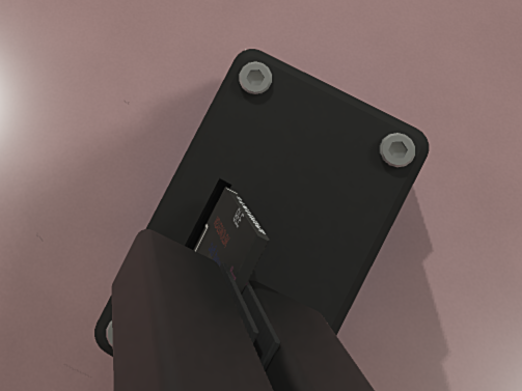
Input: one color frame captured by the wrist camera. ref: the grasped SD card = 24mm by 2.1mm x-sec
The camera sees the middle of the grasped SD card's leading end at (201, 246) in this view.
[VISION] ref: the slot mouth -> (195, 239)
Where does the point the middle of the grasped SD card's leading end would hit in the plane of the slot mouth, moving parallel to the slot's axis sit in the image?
(202, 244)
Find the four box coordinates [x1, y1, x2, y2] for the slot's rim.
[159, 178, 232, 301]
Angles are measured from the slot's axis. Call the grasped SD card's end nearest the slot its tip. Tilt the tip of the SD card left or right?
Right
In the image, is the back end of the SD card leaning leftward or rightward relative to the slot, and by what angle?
Rightward, 11°
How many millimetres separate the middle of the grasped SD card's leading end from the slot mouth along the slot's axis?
Can't tell exactly from nearly end-on: roughly 1 to 18 mm. A side view would settle it.
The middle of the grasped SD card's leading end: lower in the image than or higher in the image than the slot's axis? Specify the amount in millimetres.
Lower, 1 mm
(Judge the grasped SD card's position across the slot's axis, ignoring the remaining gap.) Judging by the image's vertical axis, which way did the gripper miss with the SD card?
Down
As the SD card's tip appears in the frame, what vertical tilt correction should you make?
Tip tilted down
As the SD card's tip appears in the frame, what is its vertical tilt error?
Tip tilted up
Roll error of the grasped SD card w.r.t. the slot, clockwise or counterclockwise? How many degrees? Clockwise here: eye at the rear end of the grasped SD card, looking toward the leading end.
Counterclockwise, 1°
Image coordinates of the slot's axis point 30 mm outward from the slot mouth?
(177, 256)
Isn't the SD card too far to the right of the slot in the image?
Yes
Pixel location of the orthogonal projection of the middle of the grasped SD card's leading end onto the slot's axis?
(194, 240)
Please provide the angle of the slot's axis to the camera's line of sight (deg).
7°
